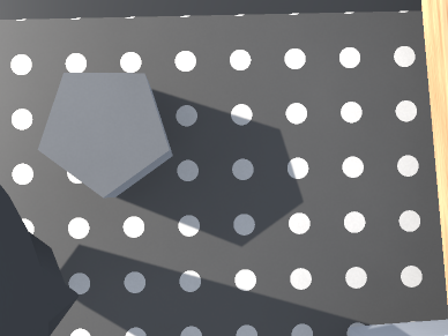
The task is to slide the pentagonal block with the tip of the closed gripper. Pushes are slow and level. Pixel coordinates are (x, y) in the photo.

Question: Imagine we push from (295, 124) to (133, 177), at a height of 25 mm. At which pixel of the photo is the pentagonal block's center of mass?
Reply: (110, 133)

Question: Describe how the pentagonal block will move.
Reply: It slides, and turns clockwise by about 40° (seen from above).
